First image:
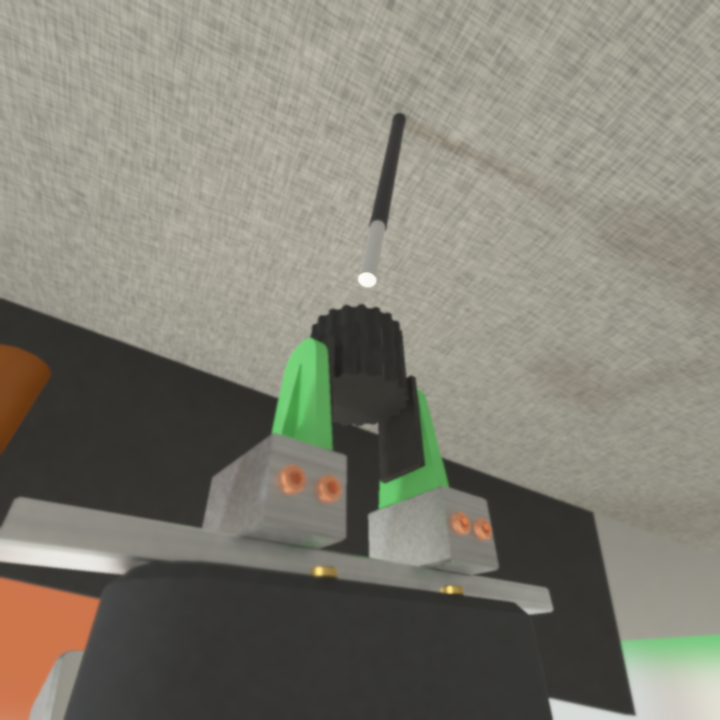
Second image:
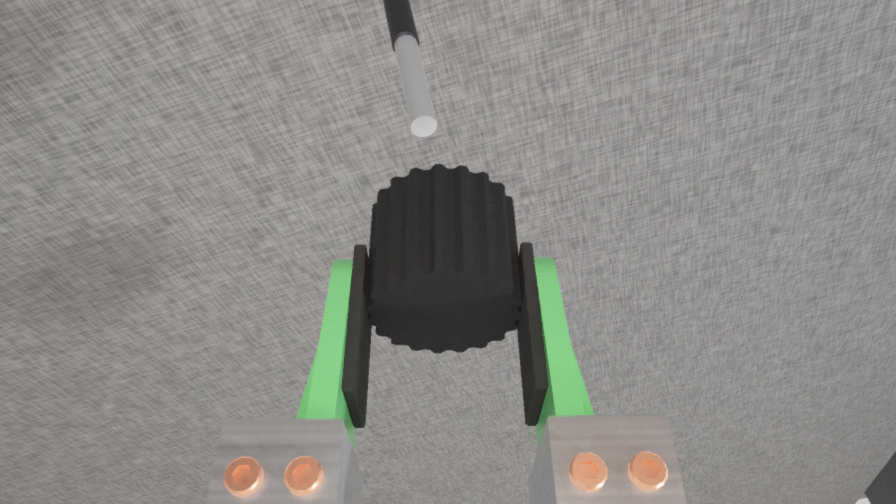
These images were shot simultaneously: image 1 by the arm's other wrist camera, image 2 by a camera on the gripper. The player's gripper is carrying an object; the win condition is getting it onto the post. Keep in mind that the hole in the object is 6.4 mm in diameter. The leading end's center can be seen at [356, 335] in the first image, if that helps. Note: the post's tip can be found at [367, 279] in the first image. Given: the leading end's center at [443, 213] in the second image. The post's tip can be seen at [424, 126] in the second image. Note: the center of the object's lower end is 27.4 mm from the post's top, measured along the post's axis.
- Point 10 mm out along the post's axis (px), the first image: [363, 298]
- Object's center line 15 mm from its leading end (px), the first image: [356, 375]
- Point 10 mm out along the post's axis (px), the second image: [430, 155]
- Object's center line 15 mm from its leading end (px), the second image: [444, 274]
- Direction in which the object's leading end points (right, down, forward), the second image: [-0.01, -0.80, 0.60]
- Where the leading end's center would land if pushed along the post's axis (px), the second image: [424, 127]
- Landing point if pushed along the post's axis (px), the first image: [367, 279]
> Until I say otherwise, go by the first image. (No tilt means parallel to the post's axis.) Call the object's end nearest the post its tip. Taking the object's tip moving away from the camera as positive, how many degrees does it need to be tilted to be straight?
2°
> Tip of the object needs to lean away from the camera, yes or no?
Yes
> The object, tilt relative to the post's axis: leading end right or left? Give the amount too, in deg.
9 deg left
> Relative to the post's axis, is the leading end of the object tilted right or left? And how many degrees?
9 deg left
